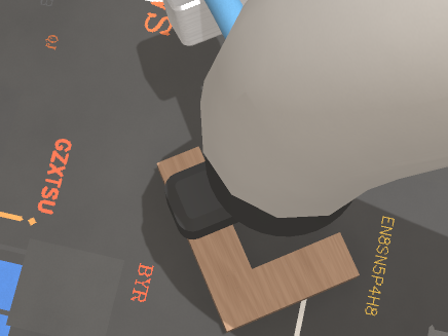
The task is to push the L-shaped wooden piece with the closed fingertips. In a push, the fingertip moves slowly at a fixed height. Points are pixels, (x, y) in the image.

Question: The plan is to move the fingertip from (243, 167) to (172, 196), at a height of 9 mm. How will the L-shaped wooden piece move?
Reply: It slides, and turns counterclockwise by about 30° (seen from above).
